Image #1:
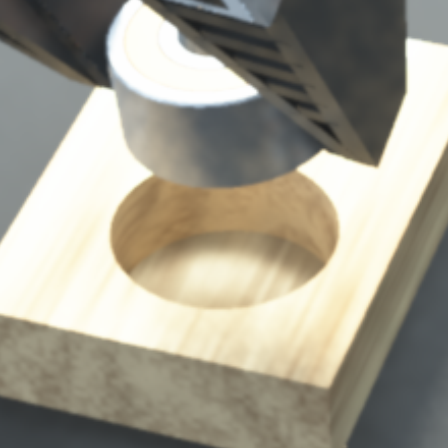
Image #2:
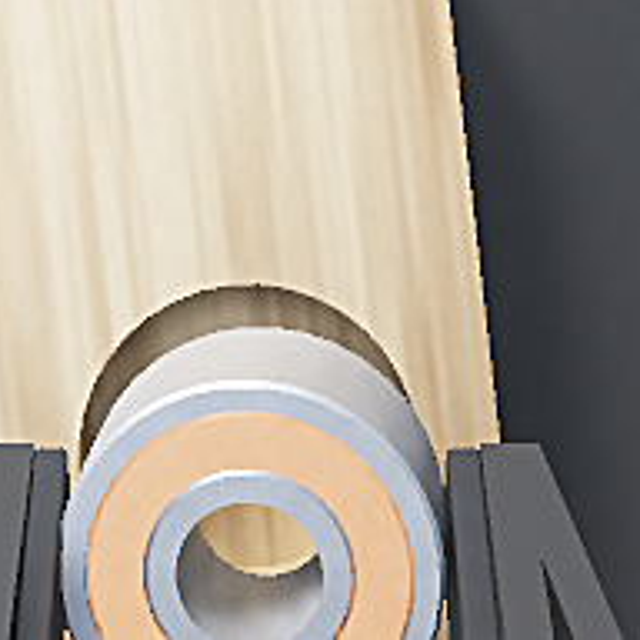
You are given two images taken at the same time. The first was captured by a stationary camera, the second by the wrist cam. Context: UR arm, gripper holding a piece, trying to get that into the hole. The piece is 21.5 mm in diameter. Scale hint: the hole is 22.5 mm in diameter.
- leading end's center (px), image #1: [233, 114]
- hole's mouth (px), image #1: [224, 229]
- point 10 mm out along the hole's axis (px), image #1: [219, 151]
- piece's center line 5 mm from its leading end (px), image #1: [226, 73]
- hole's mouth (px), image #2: [248, 454]
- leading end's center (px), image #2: [264, 506]
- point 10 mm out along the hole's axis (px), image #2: [248, 508]
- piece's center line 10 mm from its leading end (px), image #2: [249, 575]
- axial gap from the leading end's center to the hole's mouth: 14 mm
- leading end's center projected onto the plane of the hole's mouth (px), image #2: [263, 433]
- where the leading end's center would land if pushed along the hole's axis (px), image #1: [240, 223]
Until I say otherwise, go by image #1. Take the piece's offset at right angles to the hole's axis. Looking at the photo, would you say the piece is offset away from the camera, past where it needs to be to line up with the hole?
Yes
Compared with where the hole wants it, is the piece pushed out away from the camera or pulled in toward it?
Pushed out
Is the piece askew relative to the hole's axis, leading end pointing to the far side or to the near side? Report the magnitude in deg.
near side, 1°
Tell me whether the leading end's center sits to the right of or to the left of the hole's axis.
right
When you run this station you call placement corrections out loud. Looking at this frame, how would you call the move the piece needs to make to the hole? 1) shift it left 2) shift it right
1
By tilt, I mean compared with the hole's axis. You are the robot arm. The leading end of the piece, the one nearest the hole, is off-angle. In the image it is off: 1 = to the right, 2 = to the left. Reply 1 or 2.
1
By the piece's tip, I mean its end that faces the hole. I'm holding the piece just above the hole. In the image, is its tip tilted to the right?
Yes
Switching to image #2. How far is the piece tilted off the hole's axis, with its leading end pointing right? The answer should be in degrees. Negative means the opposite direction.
+5
